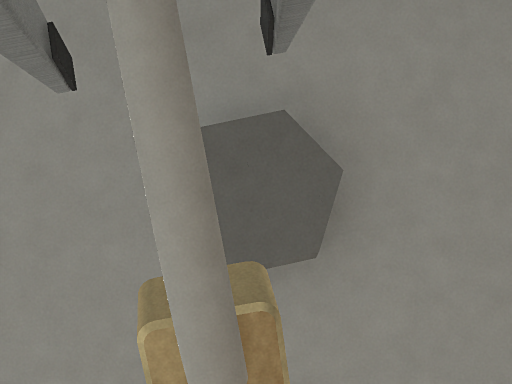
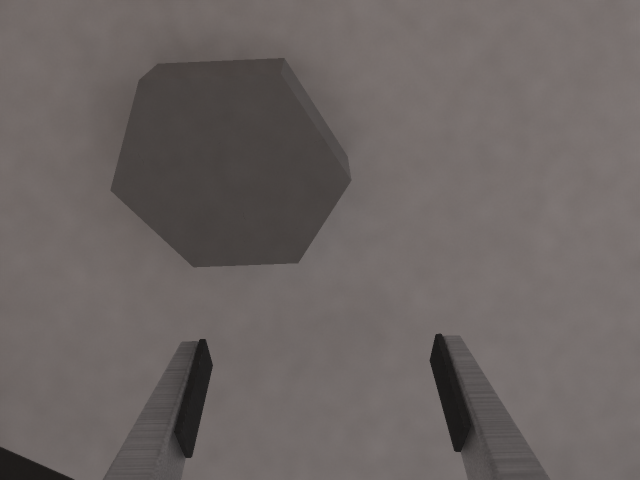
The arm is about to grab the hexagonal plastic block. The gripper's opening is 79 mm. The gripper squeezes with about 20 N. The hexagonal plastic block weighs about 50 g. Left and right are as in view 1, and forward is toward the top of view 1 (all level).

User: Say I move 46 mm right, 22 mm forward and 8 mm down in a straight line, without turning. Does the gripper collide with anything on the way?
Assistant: No
